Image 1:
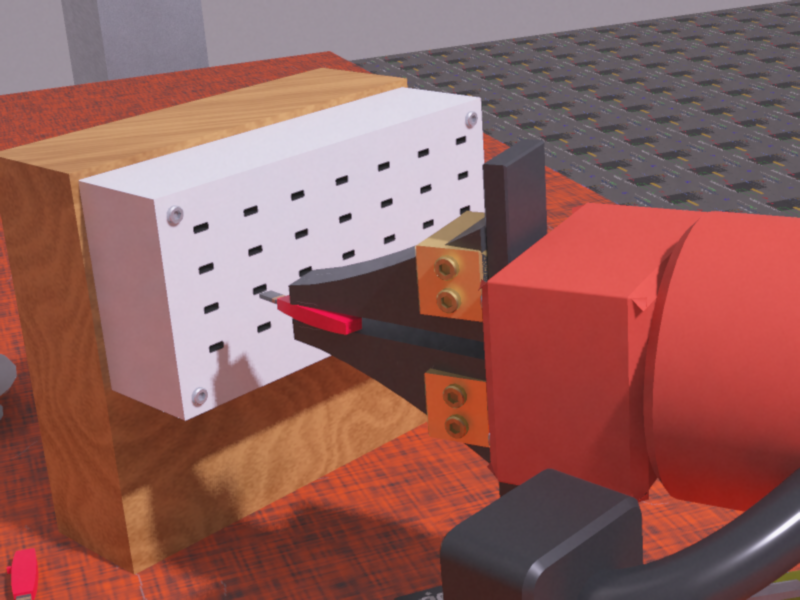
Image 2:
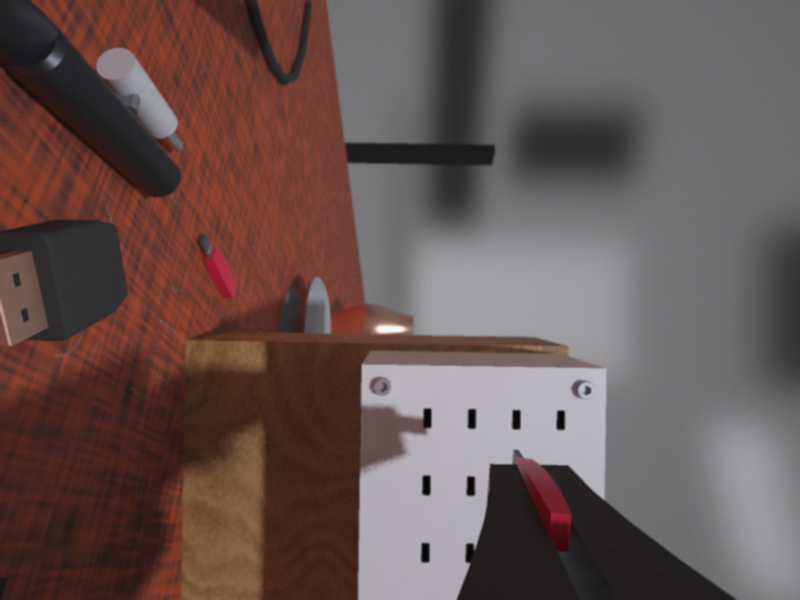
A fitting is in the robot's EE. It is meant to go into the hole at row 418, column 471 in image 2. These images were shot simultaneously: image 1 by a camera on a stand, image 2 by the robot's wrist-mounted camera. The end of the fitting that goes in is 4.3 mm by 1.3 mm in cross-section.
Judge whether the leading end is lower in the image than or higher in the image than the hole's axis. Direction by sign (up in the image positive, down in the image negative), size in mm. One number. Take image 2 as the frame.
-4.1

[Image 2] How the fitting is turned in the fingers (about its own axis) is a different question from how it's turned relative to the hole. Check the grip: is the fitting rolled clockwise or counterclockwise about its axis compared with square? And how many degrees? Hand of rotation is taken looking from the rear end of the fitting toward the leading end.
Clockwise, 4°

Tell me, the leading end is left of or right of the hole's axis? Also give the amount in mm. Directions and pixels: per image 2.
Right, 6.7 mm

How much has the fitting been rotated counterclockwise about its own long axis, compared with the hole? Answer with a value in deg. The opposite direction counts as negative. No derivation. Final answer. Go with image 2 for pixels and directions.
-4

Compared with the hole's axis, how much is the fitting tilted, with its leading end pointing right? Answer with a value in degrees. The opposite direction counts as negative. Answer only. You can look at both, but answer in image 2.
2
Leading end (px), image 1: (265, 294)
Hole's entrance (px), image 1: (211, 308)
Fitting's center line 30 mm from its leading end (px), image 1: (343, 322)
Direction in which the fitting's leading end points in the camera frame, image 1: [-0.72, -0.24, 0.65]
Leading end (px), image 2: (515, 458)
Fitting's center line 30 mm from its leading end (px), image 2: (552, 521)
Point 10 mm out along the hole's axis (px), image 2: (478, 429)
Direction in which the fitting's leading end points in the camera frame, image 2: [0.04, 0.00, 1.00]
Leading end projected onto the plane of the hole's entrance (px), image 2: (497, 434)
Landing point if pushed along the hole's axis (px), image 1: (220, 280)

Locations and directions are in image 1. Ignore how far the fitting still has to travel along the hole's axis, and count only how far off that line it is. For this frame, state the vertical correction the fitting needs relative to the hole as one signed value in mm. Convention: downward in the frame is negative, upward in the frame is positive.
-7.9 mm

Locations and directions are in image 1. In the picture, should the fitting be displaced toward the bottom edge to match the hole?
Yes
